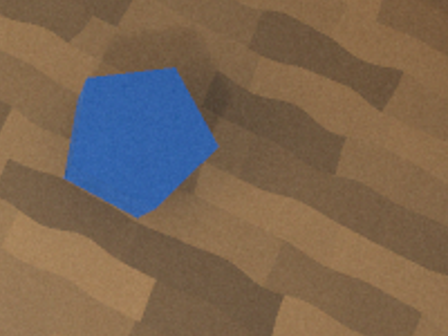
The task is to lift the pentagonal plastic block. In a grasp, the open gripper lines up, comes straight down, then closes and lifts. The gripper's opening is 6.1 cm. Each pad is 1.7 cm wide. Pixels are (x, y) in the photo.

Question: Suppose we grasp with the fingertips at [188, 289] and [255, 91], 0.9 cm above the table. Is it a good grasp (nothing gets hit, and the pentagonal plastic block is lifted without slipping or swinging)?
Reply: No.
